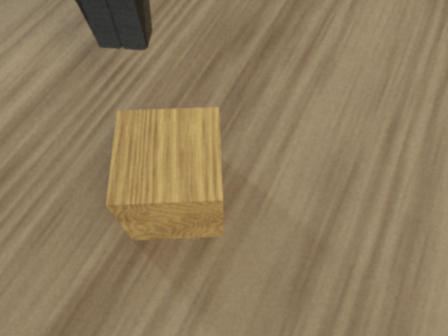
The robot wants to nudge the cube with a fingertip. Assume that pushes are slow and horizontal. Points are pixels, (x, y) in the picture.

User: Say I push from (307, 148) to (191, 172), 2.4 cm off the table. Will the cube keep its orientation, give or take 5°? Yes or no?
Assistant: Yes
